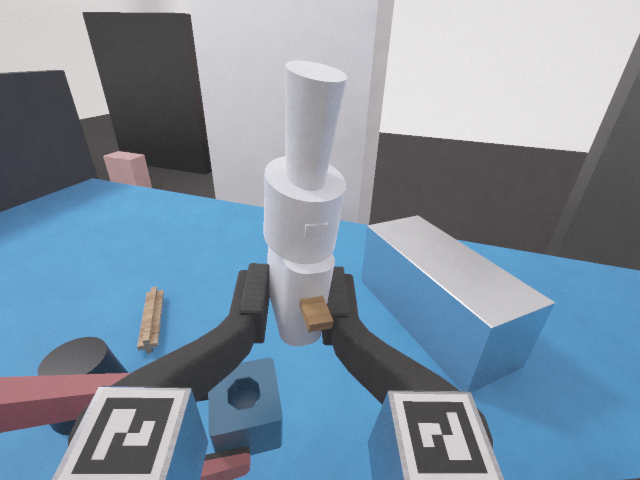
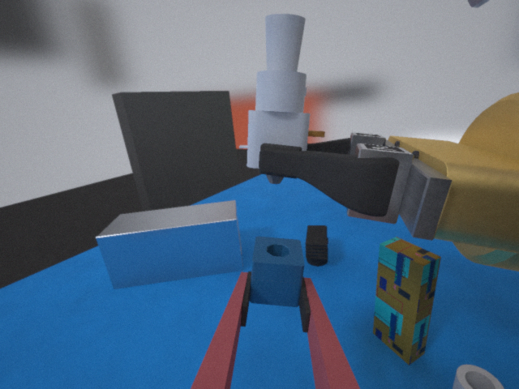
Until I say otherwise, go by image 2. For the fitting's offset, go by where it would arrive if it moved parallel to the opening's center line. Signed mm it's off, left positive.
5.0 mm
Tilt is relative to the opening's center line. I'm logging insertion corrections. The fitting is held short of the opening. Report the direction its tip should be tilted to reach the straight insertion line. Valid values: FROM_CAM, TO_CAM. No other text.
FROM_CAM
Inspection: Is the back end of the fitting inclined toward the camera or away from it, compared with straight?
The back end is inclined 3° away from the camera.
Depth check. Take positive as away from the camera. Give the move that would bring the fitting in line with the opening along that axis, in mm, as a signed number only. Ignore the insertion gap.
-17.2
